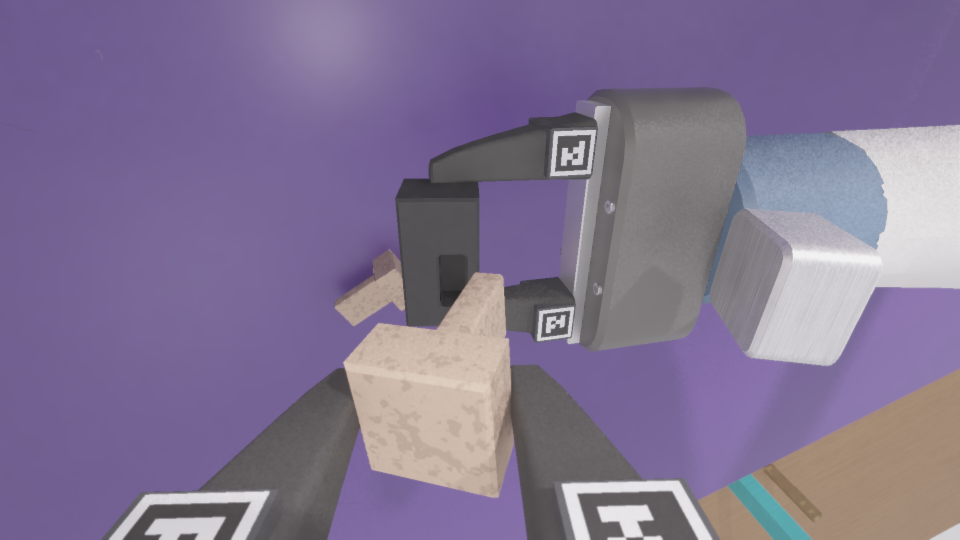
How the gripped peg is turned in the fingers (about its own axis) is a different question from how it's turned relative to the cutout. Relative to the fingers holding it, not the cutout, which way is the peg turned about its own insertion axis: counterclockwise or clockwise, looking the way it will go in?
Counterclockwise

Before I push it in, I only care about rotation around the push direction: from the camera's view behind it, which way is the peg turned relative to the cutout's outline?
Counterclockwise

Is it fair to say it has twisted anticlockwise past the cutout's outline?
Yes

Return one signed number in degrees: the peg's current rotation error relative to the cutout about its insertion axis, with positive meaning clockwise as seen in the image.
-4.3

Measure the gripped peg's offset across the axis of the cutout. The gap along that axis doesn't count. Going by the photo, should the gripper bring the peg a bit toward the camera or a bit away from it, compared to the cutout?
A bit away from the camera, 8.4 mm.

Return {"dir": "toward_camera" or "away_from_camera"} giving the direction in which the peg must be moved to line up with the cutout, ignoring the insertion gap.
{"dir": "away_from_camera"}

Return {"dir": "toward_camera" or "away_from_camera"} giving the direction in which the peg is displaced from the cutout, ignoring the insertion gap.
{"dir": "toward_camera"}

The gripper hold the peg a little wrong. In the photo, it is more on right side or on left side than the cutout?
Right side

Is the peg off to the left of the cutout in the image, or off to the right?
It's off to the right.

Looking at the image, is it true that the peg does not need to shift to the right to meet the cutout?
Yes

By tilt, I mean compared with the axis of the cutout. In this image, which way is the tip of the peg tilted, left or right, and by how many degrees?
Right, 18.7 degrees

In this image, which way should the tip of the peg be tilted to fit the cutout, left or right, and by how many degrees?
Left, 18.7 degrees

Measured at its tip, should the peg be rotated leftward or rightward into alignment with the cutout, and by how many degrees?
Leftward, 18.7°
